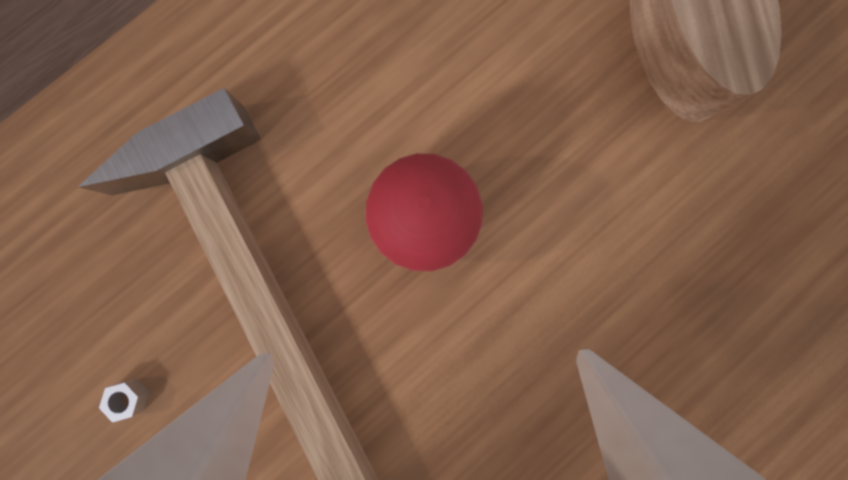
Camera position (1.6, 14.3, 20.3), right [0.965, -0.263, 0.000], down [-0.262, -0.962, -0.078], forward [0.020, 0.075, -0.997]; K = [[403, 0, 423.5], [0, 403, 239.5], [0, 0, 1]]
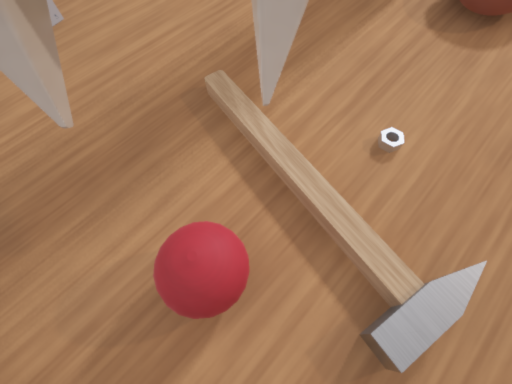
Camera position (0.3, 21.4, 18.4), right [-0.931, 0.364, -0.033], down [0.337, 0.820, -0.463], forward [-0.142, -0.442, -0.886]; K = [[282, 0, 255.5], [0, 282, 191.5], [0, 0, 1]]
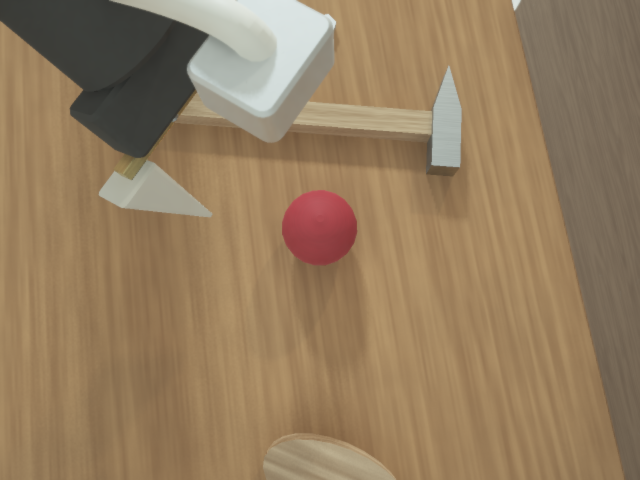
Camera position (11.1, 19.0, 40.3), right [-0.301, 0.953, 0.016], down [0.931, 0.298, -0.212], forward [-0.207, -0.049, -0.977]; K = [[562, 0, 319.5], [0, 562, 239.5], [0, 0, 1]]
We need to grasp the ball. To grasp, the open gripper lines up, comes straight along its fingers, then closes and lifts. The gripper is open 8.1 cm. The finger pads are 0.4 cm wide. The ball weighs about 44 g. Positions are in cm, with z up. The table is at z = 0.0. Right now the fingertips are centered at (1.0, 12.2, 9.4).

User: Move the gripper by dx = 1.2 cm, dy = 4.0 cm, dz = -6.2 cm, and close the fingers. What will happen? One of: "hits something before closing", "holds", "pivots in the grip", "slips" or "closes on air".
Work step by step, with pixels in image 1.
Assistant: Open fingertips: (332, 226) and (522, 223)
Their height above the table: 3.2 cm
Way in: clear.
The fingers overlap it by 1.7 cm from their tips.
Width at the pads: 4.7 cm
Once gripped, the pads press on it about 20° from head-on.
Weight: about 44 g
Center of mass: (424, 212)
The pads can hold that.
Answer: holds

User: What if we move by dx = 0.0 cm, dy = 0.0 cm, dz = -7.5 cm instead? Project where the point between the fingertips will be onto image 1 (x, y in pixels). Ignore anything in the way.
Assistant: (424, 321)

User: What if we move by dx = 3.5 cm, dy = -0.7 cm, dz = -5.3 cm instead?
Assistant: (513, 321)
